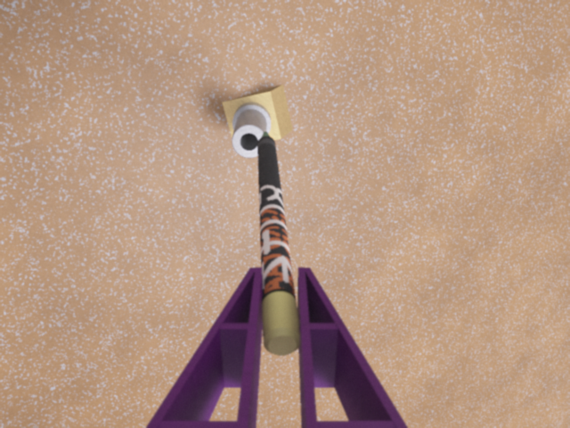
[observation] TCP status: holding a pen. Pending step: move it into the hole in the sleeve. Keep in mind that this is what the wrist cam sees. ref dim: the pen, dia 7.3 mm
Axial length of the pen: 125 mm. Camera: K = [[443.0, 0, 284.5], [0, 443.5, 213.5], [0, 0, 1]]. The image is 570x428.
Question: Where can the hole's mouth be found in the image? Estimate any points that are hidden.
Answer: [249, 142]

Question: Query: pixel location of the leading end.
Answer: [265, 130]

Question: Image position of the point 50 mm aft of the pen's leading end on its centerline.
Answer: [269, 178]

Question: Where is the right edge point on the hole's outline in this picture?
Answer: [258, 143]

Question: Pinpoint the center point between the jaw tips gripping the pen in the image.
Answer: [280, 291]

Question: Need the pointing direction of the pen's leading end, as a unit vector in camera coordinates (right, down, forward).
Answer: [-0.06, -0.49, 0.87]

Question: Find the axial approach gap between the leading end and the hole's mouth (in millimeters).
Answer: 8.9 mm

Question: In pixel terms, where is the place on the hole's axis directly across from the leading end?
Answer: [248, 148]

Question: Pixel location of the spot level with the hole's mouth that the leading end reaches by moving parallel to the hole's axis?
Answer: [265, 124]

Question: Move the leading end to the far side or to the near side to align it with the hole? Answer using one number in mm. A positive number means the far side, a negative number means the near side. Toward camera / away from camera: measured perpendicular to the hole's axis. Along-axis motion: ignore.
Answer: +8.9

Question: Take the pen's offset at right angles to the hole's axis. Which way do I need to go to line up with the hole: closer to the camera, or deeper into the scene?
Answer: Deeper into the scene.

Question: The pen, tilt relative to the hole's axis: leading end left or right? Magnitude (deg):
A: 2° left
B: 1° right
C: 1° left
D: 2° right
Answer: A

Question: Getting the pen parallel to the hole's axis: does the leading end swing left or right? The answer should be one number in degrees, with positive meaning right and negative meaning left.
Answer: +2

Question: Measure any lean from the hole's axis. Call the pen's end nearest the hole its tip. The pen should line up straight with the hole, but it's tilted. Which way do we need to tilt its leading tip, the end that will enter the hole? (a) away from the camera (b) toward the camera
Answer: a

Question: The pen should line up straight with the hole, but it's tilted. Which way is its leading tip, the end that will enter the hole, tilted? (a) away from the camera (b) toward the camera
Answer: b

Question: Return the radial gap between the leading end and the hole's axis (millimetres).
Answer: 11.1 mm
